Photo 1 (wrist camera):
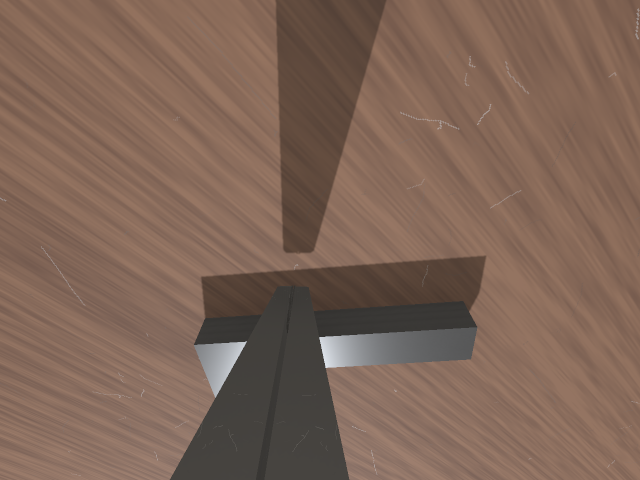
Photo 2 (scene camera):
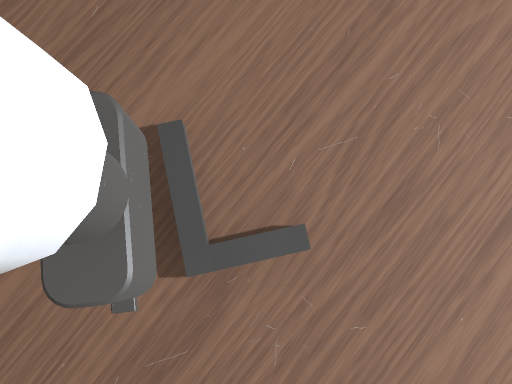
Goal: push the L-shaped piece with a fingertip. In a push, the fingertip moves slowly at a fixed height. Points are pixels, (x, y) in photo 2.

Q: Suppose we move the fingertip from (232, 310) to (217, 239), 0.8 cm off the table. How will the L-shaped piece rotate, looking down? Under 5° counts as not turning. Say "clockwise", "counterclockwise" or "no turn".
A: no turn
